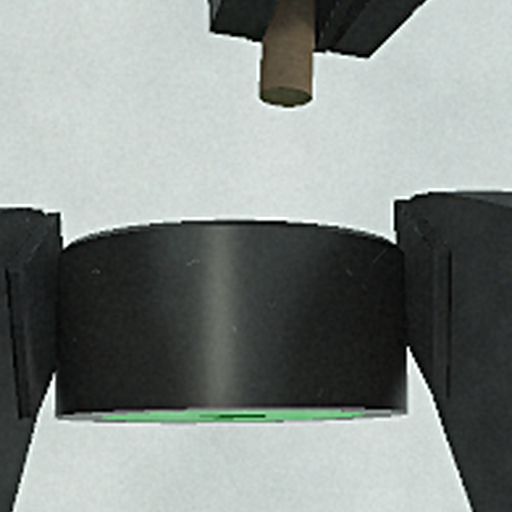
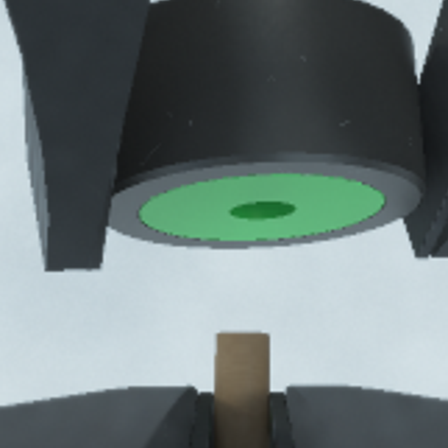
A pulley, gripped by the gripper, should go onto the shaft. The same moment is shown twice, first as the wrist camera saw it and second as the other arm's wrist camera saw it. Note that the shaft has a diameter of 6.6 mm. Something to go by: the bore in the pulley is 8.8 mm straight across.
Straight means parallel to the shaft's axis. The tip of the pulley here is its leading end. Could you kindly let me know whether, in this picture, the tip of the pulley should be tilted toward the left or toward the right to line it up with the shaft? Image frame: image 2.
The tip should be tilted toward the left.
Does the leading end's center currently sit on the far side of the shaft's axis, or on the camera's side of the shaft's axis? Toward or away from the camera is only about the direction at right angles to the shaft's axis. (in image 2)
far side
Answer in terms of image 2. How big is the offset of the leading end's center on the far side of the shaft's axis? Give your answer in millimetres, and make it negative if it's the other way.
11
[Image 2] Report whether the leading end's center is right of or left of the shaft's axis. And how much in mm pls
3 mm right
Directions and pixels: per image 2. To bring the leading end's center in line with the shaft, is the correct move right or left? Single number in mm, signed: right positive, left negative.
-3
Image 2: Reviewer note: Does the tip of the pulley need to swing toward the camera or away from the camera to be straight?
The tip needs to swing 2° away from the camera.
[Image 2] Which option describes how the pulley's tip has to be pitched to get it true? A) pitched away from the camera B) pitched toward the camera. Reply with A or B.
A
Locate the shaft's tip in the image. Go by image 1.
[285, 97]
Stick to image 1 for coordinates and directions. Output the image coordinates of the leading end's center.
[233, 253]
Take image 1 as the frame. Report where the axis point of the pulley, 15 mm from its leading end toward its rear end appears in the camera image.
[233, 371]
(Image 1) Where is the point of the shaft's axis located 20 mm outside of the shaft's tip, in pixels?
[276, 254]
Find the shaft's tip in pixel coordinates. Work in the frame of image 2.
[242, 334]
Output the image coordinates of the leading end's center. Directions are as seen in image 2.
[263, 210]
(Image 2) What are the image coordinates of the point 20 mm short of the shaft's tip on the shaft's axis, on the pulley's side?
[242, 172]
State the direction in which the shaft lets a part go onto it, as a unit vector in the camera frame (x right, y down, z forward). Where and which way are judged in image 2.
[0.01, 1.00, -0.06]
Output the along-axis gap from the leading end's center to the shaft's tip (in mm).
18
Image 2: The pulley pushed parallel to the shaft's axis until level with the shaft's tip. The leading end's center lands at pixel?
[262, 345]
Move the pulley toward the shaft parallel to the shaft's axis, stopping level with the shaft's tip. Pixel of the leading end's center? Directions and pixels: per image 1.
[241, 122]
